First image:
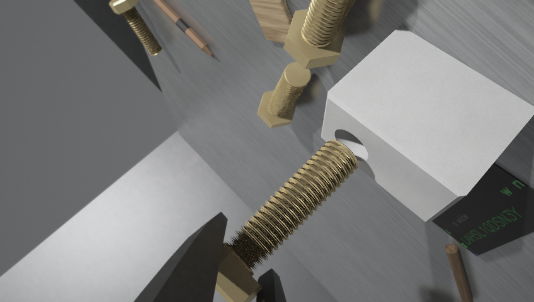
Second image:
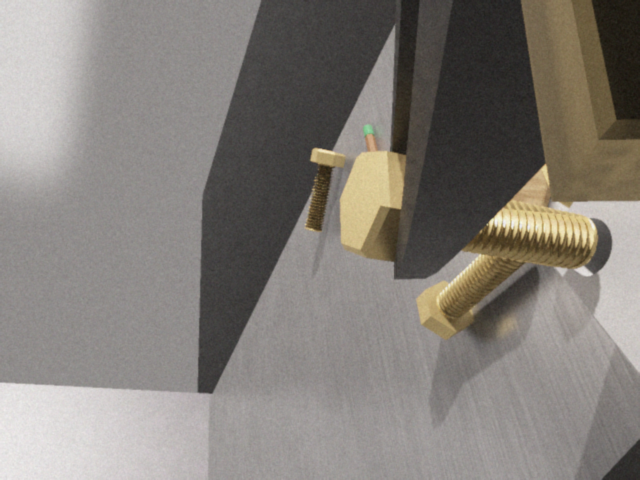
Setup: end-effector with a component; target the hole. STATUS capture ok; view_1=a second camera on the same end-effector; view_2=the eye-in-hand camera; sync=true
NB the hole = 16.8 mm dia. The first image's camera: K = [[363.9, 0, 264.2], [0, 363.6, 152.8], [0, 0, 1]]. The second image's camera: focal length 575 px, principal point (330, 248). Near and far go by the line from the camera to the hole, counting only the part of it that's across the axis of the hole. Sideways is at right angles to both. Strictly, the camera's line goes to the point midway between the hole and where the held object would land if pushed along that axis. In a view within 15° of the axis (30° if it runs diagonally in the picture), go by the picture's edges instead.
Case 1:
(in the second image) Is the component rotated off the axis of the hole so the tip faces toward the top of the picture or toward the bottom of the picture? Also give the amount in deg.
0 deg
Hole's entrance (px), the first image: (350, 145)
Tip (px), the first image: (343, 153)
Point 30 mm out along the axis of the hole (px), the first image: (299, 197)
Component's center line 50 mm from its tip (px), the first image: (251, 245)
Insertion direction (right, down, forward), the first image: [0.71, -0.65, 0.25]
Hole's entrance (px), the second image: (588, 246)
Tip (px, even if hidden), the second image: (576, 242)
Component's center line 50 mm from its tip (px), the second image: (423, 213)
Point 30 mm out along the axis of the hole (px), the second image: (502, 230)
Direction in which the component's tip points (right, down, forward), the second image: [0.93, 0.14, 0.35]
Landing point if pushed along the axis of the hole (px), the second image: (591, 245)
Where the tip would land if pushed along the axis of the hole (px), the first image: (352, 145)
